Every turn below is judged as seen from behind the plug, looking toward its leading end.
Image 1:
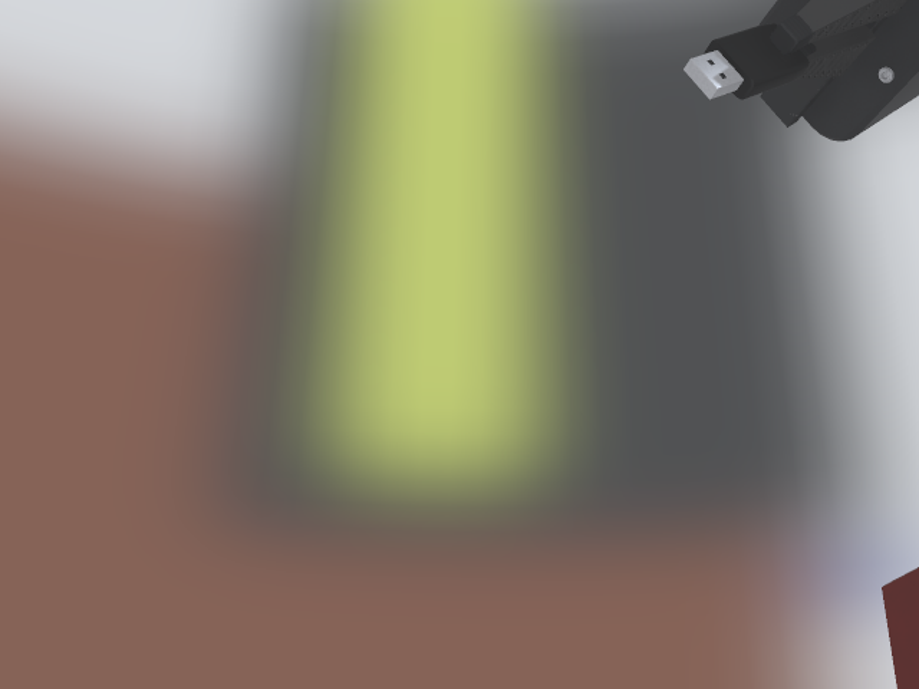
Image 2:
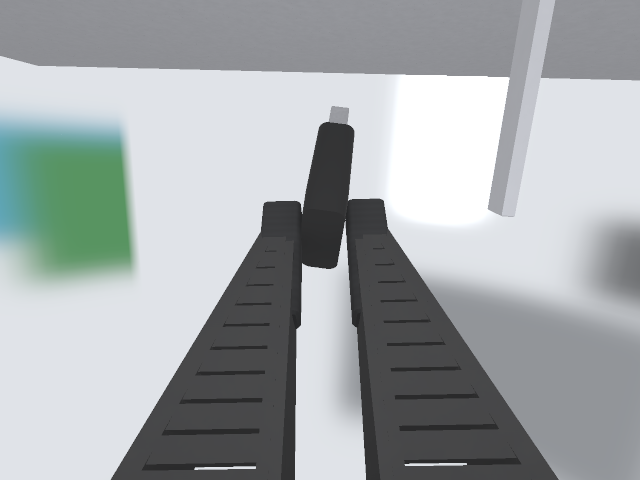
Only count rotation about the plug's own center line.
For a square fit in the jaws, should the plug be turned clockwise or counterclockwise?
Counterclockwise
